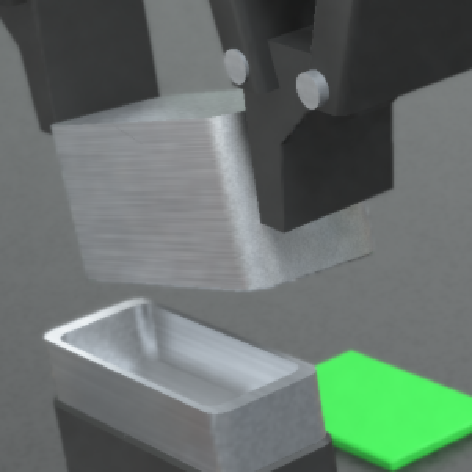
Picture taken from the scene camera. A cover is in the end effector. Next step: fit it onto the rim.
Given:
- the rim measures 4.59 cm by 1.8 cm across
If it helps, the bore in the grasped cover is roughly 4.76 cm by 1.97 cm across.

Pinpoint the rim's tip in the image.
(175, 351)

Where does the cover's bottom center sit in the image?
(225, 265)

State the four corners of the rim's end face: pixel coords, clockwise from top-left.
(37, 335), (140, 295), (324, 369), (216, 417)

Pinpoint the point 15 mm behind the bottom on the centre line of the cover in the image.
(203, 164)

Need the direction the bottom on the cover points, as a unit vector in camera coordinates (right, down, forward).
[0.19, 0.96, 0.22]

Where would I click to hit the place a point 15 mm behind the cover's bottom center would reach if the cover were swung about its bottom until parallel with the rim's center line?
(209, 167)

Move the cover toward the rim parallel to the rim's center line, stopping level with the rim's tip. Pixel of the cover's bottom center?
(234, 316)

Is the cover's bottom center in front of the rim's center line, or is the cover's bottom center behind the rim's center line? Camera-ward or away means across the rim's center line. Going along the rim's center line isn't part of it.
Behind

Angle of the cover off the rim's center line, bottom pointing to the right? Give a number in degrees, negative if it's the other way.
3

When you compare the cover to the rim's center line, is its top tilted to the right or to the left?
Left

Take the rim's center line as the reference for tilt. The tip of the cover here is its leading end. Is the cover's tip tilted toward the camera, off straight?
Yes.

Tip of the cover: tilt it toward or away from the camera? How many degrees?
Away, 11°

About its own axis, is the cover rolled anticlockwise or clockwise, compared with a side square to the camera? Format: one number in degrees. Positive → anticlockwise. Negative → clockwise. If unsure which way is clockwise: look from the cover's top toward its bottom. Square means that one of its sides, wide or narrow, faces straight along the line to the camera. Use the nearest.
31
